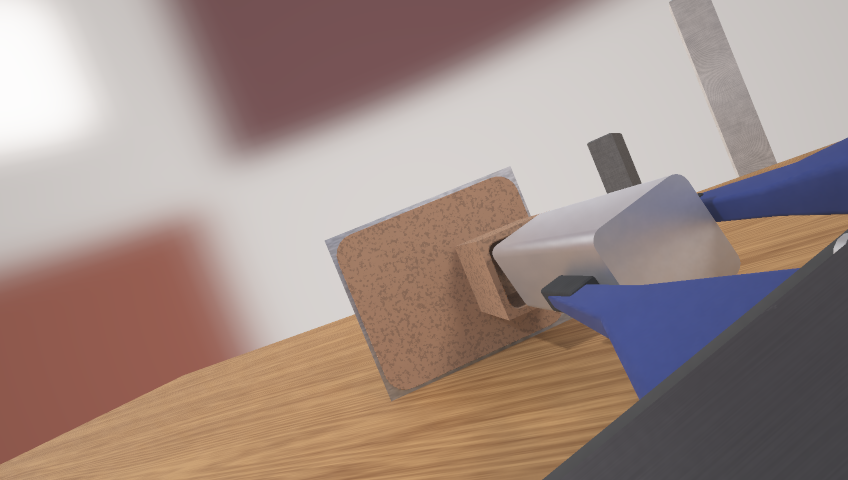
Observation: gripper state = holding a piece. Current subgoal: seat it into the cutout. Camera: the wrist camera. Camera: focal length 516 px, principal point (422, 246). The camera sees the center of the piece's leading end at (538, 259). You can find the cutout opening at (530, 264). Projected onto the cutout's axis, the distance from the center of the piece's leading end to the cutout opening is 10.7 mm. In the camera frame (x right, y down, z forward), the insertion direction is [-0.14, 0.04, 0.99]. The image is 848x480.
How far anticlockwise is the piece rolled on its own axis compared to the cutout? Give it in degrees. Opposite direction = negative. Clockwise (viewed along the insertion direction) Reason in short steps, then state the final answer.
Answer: Across its tip, its midline runs from (517, 229) to (558, 289)
Matched to the cutout, that would run from (524, 226) to (551, 293)
So it's rolled about 13° anticlockwise
Answer: 13

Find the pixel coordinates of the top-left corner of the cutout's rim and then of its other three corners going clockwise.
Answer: (486, 245), (548, 219), (574, 283), (513, 310)

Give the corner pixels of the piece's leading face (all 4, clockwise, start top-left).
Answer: (488, 250), (545, 209), (585, 268), (530, 310)

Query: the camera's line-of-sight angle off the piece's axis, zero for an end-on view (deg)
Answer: 21

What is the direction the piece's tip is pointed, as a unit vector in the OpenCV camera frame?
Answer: [-0.14, 0.04, 0.99]

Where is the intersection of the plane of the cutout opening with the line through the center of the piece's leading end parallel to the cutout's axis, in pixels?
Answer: (528, 260)

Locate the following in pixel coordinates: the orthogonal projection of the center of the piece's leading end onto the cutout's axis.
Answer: (540, 264)

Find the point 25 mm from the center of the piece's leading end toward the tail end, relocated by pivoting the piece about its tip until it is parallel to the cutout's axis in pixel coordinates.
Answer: (563, 258)
